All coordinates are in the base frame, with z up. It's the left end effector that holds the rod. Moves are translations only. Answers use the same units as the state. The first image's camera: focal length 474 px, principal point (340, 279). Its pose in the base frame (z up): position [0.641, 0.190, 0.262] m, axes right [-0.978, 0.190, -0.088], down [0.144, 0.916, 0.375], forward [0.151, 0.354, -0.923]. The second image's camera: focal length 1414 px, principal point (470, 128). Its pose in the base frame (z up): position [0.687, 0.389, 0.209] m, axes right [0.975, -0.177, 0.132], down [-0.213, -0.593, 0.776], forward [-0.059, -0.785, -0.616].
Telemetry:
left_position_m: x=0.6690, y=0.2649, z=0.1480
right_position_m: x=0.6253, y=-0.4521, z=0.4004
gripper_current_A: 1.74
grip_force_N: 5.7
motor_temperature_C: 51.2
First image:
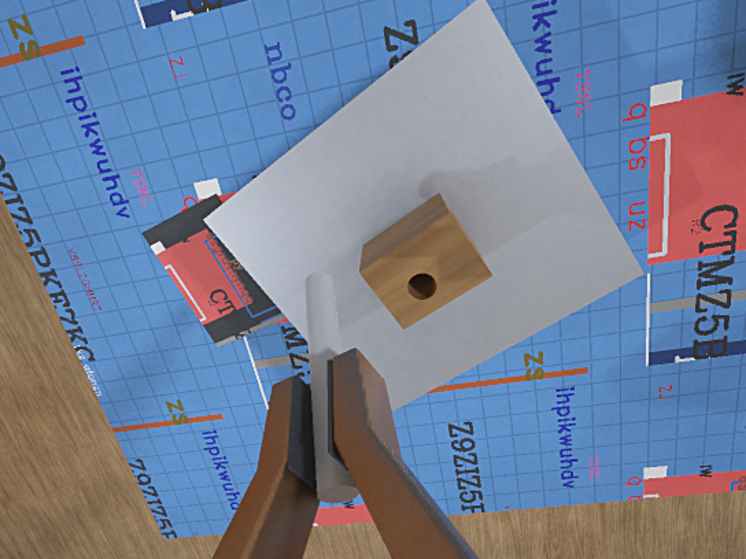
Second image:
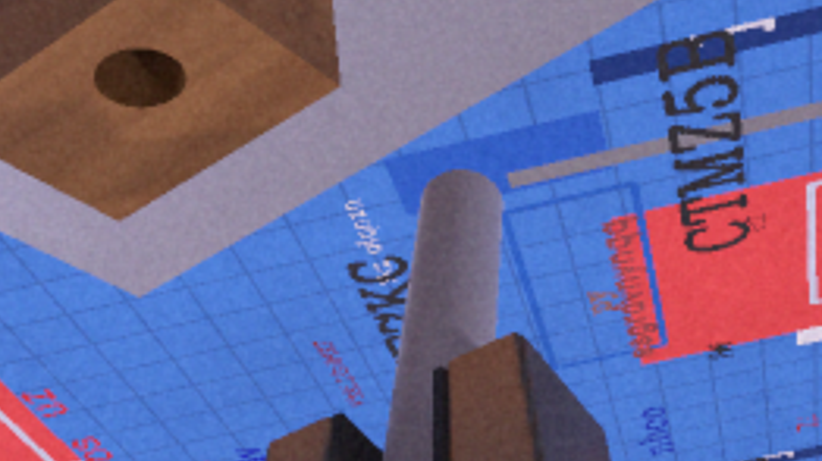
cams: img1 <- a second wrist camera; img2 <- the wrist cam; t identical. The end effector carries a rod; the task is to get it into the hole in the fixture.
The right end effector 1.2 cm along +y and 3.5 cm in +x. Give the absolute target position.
x=0.6603, y=-0.4401, z=0.4004
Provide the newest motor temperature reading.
51.2 C
